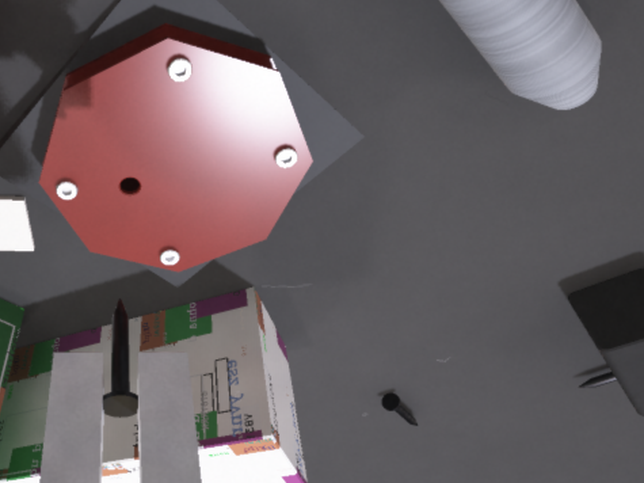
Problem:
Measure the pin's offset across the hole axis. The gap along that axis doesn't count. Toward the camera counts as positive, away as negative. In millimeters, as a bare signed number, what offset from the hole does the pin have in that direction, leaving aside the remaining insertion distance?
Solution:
2.4
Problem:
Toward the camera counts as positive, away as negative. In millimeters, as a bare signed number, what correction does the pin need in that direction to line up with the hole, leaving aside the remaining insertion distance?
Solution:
-2.4
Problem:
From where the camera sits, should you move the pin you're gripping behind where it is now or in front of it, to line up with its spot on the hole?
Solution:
Behind
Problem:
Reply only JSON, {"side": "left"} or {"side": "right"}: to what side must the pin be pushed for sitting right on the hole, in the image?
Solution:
{"side": "right"}
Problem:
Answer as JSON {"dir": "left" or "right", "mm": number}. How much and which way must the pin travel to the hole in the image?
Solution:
{"dir": "right", "mm": 2.8}
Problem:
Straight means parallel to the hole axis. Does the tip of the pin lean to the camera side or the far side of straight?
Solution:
It leans to the camera side, by 5°.
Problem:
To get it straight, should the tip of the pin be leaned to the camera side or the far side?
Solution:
Lean it 5° to the far side.
